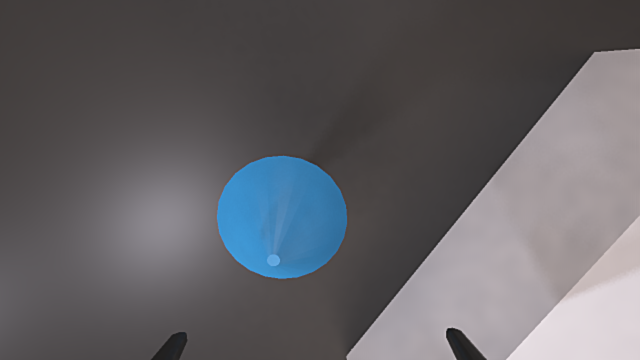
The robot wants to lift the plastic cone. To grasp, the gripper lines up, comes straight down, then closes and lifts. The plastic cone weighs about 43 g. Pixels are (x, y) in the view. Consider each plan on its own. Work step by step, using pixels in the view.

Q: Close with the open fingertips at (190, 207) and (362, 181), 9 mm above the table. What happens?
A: Way in: clear.
The fingers overlap it by 18 mm from their tips.
They meet a corner or a slope.
That's too steep for friction to hold.
Answer: It slips out of the fingers as they lift.

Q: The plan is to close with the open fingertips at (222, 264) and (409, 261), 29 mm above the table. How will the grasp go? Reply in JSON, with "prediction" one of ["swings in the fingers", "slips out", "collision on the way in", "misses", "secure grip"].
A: Way in: clear.
The fingers overlap it by 9 mm from their tips.
They meet a corner or a slope.
That's too steep for friction to hold.
Answer: {"prediction": "slips out"}
